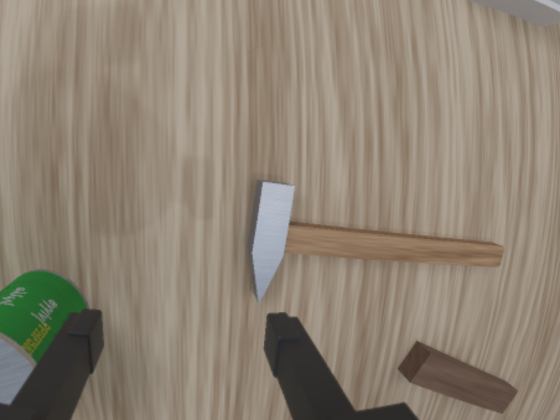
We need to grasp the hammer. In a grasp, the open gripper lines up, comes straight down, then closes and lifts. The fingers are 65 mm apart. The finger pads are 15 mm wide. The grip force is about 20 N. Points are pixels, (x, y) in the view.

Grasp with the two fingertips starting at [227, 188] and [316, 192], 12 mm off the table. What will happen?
It's held firmly, and lifts cleanly.
